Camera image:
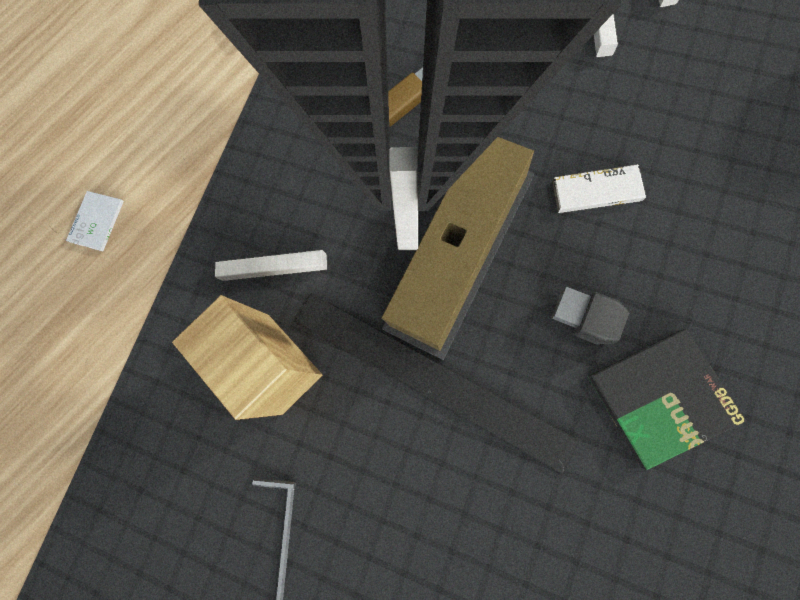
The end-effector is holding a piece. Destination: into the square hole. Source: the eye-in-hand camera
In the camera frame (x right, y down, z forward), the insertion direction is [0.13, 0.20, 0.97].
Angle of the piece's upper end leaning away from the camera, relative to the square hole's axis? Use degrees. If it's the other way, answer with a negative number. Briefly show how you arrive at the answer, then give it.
Lower end at (407, 240)
50 mm back along its center line: (404, 174)
If it were straight, that would be at (390, 190)
The difference has a component of 13.4 px away from the camera
At about 2.81 px/mm, that's 13.4 / 2.81 = 4.8 mm
Its upper end leans asin(4.8 / 50) = 6° that way, so its lower end points toward the camera
=> +6
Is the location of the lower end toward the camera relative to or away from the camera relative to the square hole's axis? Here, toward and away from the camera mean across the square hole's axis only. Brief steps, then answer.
Lower end at (407, 240), square hole at (453, 234)
Gap along the axis ≈ 10.7 mm
Pushed straight in, it lands at (410, 248)
Its miss has a component of 4.7 px toward the camera
Scale that way ≈ 2.1 px/mm
Offset = 4.7 / 2.1 = 2.2 mm
=> Toward
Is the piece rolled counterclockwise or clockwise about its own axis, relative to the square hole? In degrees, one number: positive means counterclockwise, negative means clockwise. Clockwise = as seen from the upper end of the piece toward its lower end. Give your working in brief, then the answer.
Across its lower end, its midline runs from (397, 240) to (418, 240)
Matched to the square hole, that would run from (399, 236) to (416, 244)
So it's rolled about 28° counterclockwise
=> +28
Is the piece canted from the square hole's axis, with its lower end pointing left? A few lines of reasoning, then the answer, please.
Lower end at (407, 240)
50 mm back along its center line: (404, 174)
If it were straight, that would be at (390, 190)
The difference has a component of 15.7 px right
At about 3.05 px/mm, that's 15.7 / 3.05 = 5.1 mm
Its upper end leans asin(5.1 / 50) = 6° that way, so its lower end points left
=> Yes
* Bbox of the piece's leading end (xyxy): [397, 231, 418, 249]
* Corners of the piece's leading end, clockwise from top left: (397, 231), (417, 231), (418, 249), (397, 249)
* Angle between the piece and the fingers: 6 degrees
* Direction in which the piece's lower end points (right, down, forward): [0.04, 0.31, 0.95]
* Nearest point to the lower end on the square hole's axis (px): (453, 226)
